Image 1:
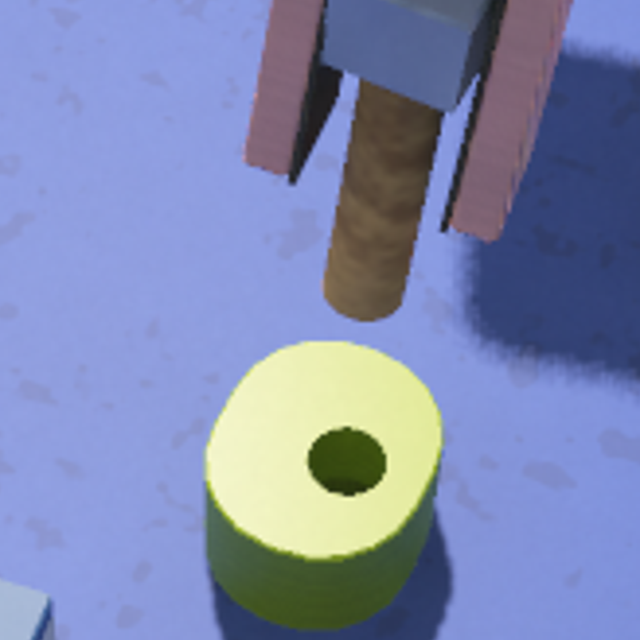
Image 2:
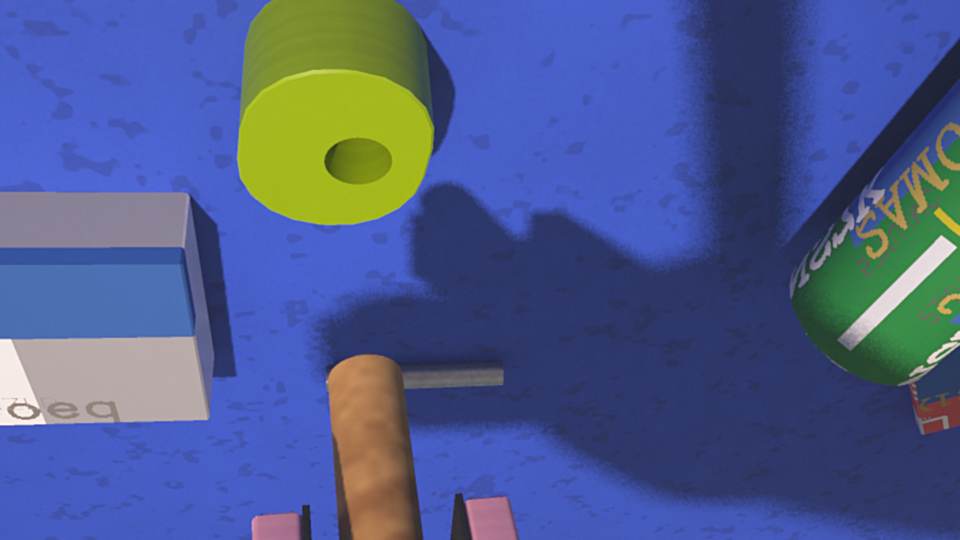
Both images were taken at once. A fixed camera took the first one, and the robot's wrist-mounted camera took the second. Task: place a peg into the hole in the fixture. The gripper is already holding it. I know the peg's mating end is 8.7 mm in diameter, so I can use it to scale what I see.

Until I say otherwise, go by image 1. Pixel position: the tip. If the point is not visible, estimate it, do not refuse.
(362, 295)
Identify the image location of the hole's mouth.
(346, 461)
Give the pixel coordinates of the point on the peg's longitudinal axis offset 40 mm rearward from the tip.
(416, 26)
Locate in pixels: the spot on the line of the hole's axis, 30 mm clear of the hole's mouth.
(360, 314)
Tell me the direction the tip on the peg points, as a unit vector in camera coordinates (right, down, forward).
[-0.10, 0.68, 0.72]
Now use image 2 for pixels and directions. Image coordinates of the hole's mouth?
(358, 161)
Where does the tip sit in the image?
(364, 371)
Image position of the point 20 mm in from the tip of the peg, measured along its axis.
(379, 521)
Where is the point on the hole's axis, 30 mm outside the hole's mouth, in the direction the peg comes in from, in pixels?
(364, 344)
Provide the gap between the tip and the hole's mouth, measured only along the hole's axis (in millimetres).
34 mm
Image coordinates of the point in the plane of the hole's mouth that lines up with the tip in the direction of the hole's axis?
(358, 162)
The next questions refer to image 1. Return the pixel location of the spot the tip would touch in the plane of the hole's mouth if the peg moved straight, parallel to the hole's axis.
(346, 462)
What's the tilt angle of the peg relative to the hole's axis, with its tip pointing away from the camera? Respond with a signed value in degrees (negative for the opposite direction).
-5
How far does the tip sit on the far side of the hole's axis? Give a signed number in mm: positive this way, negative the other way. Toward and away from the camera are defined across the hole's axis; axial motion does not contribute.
0
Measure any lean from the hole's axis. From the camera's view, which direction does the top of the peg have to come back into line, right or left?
Left
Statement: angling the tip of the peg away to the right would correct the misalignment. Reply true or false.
true
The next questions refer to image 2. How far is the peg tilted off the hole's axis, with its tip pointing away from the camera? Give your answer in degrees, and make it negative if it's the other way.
+5
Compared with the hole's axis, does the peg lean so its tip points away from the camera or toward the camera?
Away
